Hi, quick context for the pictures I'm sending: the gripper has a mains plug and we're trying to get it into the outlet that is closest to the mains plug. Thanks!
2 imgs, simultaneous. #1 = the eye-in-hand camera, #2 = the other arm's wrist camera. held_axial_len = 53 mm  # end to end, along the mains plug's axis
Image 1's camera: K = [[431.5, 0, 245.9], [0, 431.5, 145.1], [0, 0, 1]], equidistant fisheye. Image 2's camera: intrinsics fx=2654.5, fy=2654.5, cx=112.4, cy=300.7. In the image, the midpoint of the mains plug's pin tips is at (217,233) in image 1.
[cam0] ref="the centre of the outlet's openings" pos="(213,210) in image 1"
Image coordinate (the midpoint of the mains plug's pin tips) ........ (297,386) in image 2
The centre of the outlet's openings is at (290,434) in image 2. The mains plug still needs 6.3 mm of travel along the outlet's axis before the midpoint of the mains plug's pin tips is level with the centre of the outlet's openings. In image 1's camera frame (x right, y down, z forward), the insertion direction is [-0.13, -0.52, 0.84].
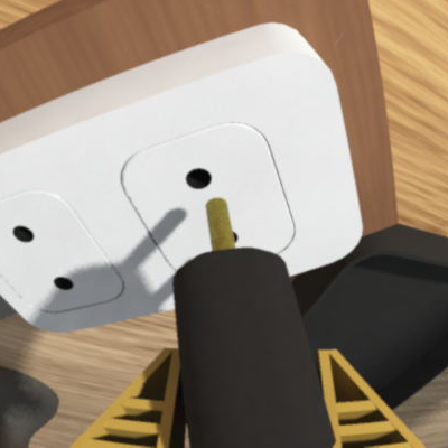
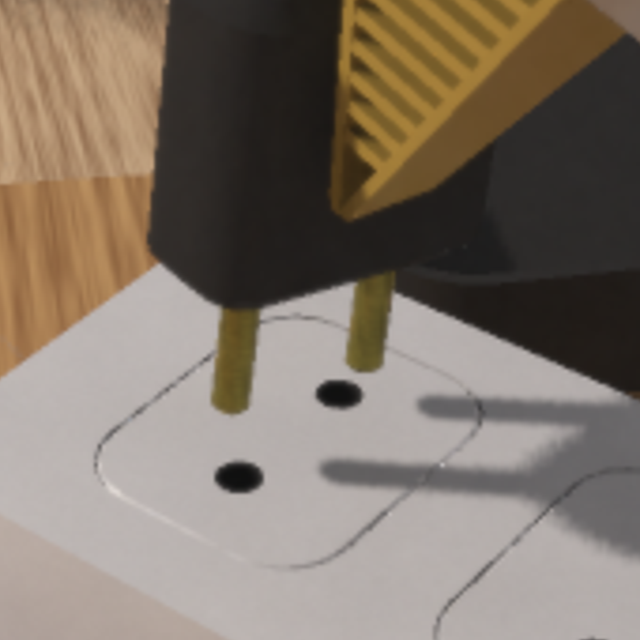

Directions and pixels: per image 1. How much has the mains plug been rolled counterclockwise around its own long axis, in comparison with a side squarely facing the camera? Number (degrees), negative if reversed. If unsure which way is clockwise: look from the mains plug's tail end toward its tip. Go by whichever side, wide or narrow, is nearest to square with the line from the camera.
-4

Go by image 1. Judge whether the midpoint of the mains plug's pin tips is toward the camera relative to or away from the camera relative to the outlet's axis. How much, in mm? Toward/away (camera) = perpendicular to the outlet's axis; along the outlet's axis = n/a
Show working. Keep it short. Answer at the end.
Image 1: tip at (217,233), outlet at (213,210)
Image 2: tip at (297,386), outlet at (290,434)
Let g be the gap along the axis, d the offset away from image 1's camera, and s the offset to the right in image 1
s ≈ 0.3 mm
In image 1 it looks 5.0 mm out along the axis: 0.64 g + 0.76 d = 5.0
In image 2 it looks 0.7 mm across the axis (right is positive): 0.77 d - 0.64 s = 0.7
Solving: g = 6.4 mm, d = 1.2 mm
Answer: away, 1.2 mm

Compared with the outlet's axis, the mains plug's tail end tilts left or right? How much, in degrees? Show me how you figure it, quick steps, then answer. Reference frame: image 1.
Tip at (217,233)
30 mm back along its center line: (240,361)
If it were straight, that would be at (232,352)
The difference has a component of 6.1 px right
At about 5.86 px/mm, that's 6.1 / 5.86 = 1.0 mm
Its tail end leans asin(1.0 / 30) = 2° that way, so its tip points left
Answer: right, 2°

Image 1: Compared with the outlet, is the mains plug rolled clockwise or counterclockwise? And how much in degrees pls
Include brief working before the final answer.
Across its tip, its midline runs from (207,234) to (227,232)
Matched to the outlet, that would run from (208,235) to (226,230)
So it's rolled about 16° clockwise
Answer: clockwise, 16°

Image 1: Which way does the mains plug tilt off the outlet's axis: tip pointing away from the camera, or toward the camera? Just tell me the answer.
toward

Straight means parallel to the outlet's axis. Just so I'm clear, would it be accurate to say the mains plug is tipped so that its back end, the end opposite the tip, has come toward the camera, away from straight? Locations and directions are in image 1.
No
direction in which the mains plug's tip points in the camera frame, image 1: [-0.17, -0.63, 0.76]
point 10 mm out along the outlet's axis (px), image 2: (292,365)
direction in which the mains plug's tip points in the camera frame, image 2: [-0.07, 0.86, 0.50]
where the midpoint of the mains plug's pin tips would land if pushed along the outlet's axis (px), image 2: (296,429)
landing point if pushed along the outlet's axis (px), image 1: (215,214)

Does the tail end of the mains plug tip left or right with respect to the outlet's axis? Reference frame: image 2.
right

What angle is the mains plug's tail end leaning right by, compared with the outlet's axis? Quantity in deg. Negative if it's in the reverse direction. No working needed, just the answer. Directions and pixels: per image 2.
5

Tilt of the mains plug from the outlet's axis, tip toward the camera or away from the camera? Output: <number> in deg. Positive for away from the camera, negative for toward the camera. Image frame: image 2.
-7
